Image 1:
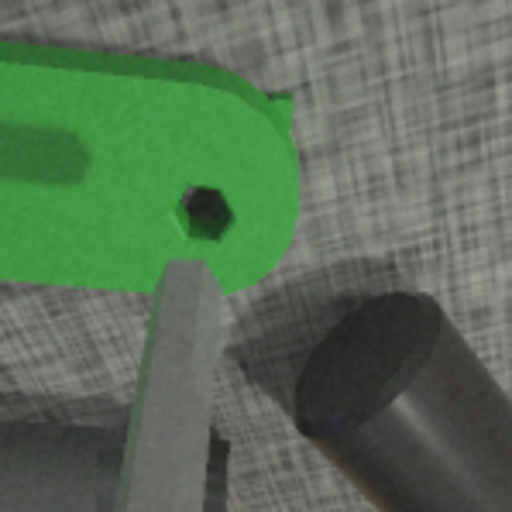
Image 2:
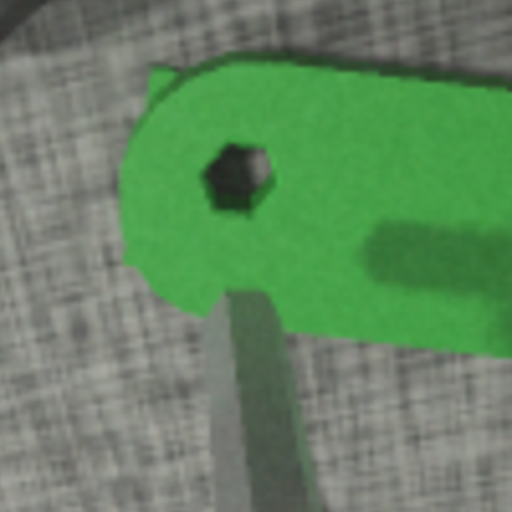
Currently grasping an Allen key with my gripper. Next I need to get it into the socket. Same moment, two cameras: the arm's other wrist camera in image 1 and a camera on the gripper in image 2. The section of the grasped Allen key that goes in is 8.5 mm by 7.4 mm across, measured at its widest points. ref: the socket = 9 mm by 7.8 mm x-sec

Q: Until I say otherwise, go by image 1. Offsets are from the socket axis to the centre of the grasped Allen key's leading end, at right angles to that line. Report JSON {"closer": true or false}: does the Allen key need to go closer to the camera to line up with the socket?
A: {"closer": false}
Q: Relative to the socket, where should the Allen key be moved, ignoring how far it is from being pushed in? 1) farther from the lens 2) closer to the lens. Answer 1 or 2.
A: 1
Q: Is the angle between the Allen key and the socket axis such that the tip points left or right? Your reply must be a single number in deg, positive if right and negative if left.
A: 0
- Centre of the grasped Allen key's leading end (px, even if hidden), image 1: (189, 286)
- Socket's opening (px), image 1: (202, 216)
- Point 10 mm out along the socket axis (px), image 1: (198, 249)
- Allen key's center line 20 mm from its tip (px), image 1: (175, 382)
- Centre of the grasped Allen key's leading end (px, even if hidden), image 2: (242, 322)
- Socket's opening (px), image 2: (241, 180)
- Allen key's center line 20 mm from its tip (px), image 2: (253, 400)
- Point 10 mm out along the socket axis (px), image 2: (244, 204)
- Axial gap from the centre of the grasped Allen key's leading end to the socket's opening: 31.0 mm
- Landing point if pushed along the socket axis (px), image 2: (230, 232)
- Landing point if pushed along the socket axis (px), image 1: (203, 172)
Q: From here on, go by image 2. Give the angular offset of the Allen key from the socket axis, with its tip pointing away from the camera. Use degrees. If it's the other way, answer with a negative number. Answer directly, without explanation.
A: 0
